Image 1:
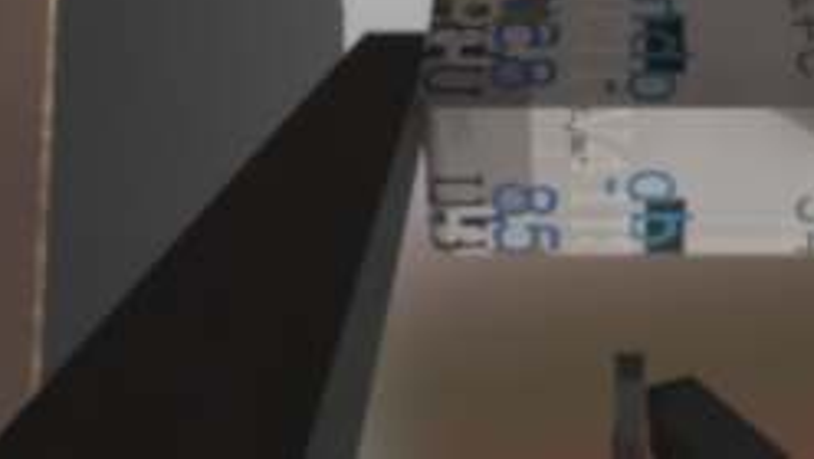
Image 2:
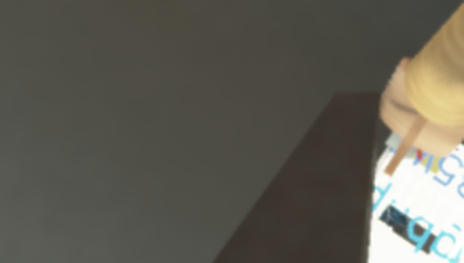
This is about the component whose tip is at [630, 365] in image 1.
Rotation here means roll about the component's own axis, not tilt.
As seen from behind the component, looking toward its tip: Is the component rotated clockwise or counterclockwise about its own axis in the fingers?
clockwise
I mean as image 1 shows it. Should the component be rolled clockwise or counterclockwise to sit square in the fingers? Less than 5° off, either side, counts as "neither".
clockwise
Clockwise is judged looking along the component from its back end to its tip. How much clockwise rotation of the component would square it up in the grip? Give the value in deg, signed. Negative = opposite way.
-31.4
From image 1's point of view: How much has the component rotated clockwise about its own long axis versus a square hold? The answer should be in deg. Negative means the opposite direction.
-31.4
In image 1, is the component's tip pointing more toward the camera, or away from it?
toward
